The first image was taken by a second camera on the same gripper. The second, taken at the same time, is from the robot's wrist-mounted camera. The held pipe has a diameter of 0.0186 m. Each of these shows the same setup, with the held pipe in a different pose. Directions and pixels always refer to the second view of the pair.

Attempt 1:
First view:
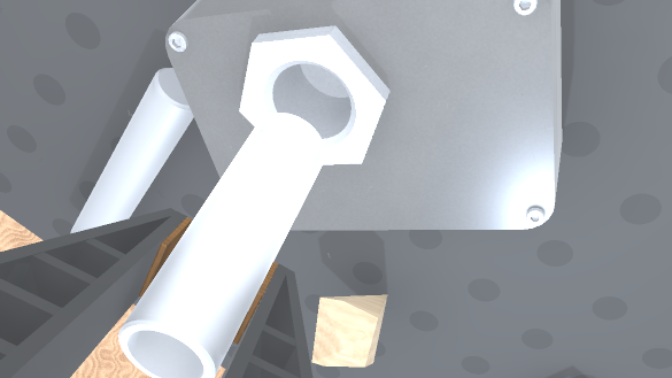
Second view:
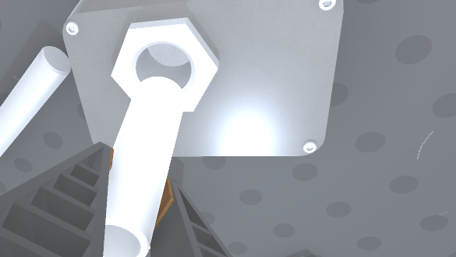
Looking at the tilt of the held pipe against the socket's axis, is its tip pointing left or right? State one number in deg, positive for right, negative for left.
0
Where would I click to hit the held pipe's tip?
[159, 99]
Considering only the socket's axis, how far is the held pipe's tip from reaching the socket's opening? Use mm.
23.7 mm

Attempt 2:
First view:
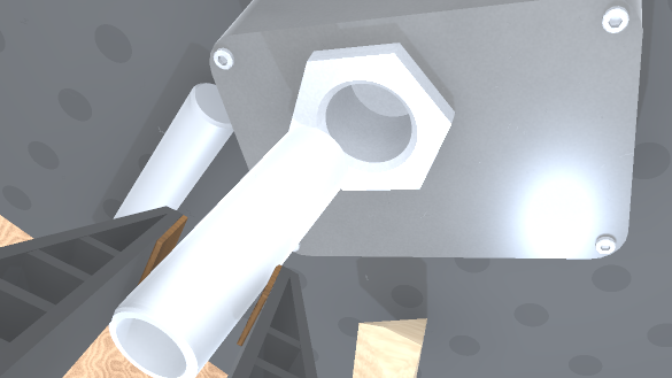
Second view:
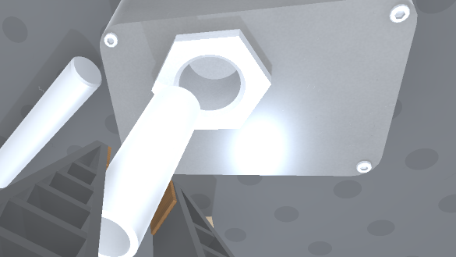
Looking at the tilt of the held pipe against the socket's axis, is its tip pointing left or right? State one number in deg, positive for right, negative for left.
8
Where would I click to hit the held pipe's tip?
[175, 109]
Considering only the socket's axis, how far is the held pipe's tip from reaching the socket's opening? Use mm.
12.2 mm

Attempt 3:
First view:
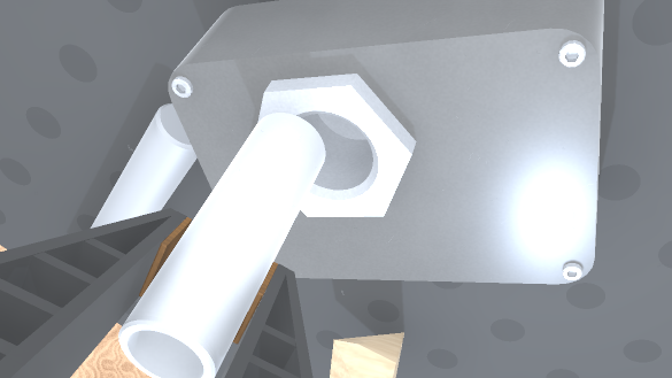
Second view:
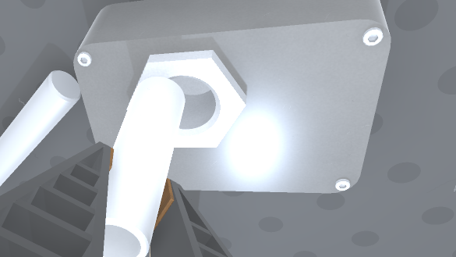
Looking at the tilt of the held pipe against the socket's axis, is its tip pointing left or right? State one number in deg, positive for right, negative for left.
0
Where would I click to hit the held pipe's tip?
[159, 99]
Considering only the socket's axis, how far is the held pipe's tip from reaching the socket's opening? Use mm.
1.9 mm

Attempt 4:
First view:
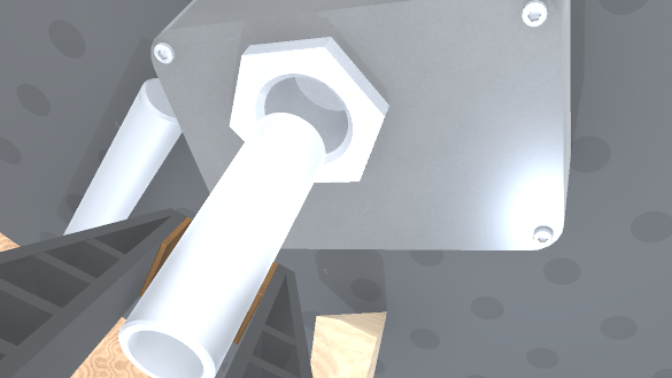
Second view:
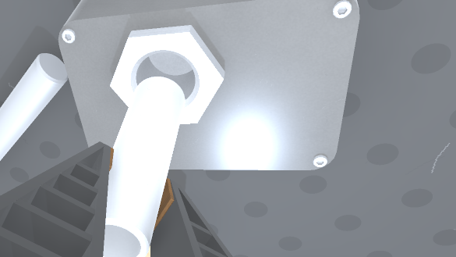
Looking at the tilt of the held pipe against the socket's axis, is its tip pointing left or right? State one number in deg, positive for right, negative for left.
0
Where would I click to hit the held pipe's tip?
[159, 99]
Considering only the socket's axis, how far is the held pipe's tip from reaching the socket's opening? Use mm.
11.4 mm

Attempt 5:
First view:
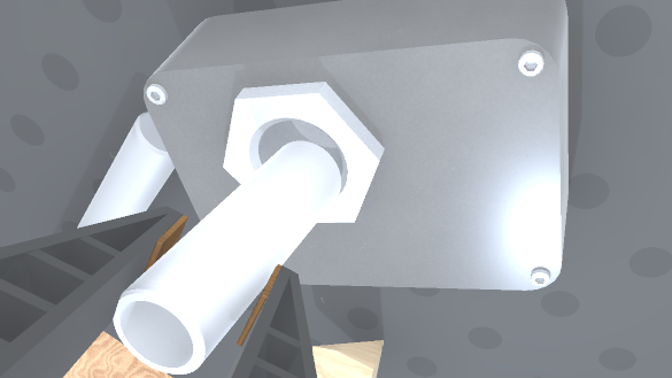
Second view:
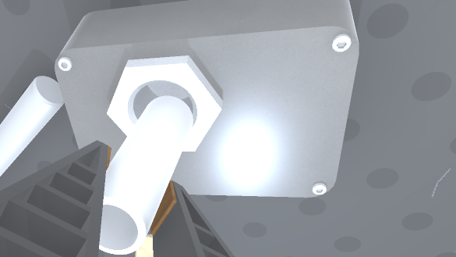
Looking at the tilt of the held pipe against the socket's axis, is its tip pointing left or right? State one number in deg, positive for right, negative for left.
6
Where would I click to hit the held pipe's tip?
[168, 119]
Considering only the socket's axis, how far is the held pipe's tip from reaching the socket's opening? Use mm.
2.0 mm
